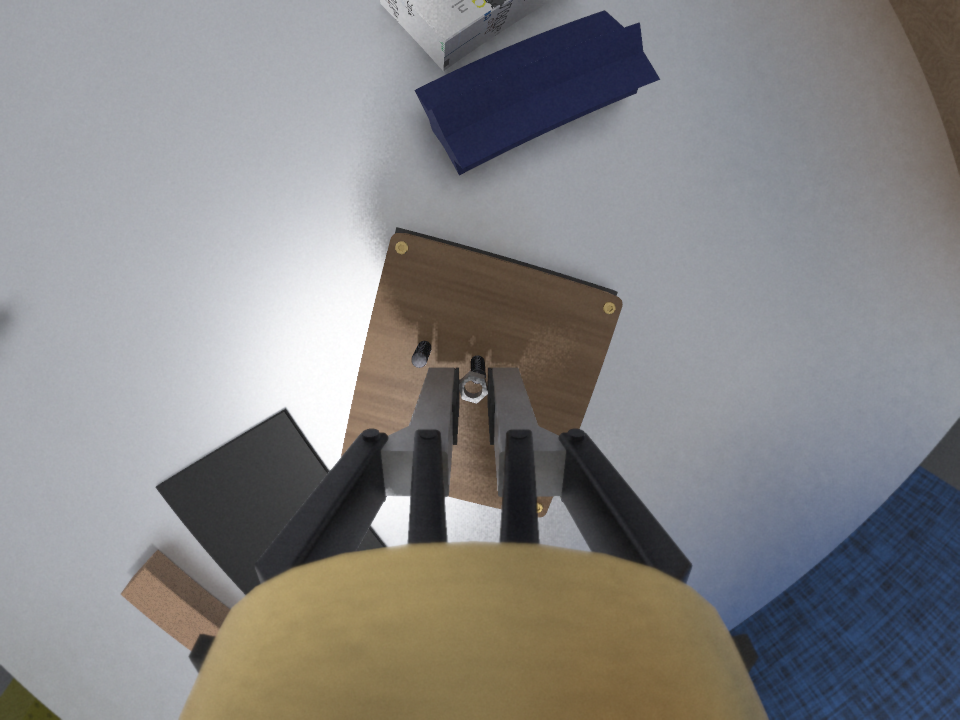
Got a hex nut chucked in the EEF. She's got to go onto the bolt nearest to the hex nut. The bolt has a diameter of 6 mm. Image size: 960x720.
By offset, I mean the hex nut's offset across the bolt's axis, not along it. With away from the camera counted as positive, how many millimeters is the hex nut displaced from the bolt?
2.5 mm

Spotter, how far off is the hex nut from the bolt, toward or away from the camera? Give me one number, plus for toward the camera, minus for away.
-2.5 mm

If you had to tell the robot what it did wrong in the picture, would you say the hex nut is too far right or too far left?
I'd say it's too far left.
